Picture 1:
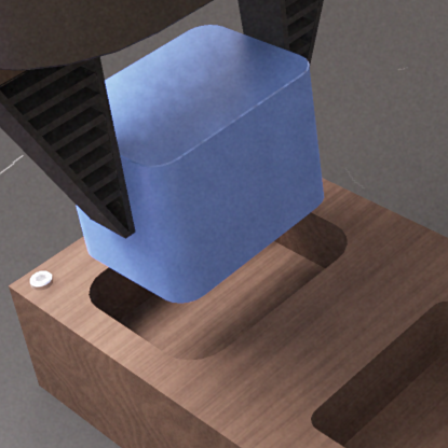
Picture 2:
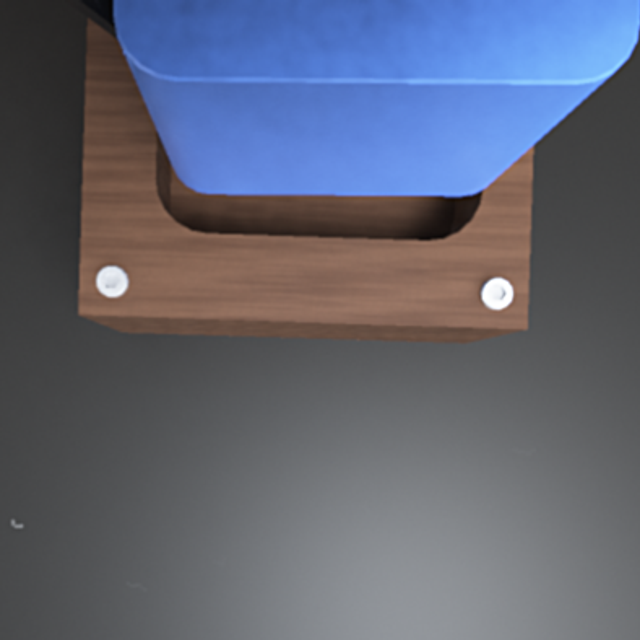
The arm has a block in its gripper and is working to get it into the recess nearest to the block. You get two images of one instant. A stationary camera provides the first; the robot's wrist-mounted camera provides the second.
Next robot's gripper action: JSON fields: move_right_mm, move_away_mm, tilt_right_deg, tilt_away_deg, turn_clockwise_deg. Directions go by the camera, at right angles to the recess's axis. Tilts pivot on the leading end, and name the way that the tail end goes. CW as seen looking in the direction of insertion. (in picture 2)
{"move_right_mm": -1.0, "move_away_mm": 0.1, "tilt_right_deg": 0, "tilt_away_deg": 0, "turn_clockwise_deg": 1}
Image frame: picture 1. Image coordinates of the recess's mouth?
(219, 265)
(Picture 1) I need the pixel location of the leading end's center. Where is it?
(207, 221)
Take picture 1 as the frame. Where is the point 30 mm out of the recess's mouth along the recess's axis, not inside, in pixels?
(200, 158)
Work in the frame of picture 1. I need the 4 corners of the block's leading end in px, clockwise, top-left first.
(77, 249), (226, 145), (334, 194), (184, 311)
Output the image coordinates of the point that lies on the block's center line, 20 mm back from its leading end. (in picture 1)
(194, 147)
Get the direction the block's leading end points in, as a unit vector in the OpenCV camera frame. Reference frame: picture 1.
[0.10, 0.82, 0.56]
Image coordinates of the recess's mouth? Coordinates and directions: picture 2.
(321, 111)
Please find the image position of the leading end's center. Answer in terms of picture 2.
(336, 74)
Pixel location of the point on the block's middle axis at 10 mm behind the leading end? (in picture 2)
(345, 36)
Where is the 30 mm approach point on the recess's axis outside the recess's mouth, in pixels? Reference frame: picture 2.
(343, 1)
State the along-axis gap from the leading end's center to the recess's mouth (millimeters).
13.3
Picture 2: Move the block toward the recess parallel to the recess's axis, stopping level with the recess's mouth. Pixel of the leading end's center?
(327, 113)
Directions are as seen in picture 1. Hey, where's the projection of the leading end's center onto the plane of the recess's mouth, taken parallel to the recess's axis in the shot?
(215, 266)
